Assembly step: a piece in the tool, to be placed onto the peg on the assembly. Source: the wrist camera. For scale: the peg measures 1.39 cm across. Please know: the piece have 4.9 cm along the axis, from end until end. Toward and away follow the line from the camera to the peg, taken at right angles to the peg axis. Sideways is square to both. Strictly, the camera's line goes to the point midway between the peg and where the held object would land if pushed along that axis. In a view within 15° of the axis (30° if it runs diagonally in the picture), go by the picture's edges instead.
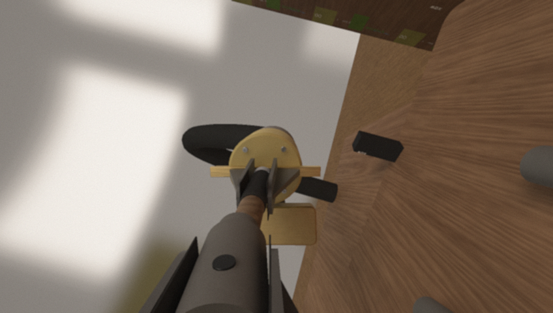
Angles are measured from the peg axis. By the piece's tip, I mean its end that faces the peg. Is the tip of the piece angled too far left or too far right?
Too far left
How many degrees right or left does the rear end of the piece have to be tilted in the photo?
6° left.
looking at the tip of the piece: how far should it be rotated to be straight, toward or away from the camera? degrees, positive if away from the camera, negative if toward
-2°
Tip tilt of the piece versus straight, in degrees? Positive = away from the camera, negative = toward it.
+2°
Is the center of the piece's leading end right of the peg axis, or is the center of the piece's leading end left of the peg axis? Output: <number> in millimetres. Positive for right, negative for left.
-2.1
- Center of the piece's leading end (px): [238, 231]
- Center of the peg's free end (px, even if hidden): [245, 226]
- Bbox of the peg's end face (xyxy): [233, 215, 256, 236]
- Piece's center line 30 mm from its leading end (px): [229, 283]
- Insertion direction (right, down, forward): [0.07, -0.20, 0.98]
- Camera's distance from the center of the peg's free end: 10.9 cm
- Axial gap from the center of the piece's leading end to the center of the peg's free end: 6.2 mm
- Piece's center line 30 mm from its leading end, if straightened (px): [217, 283]
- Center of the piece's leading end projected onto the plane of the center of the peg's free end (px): [241, 224]
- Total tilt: 7°
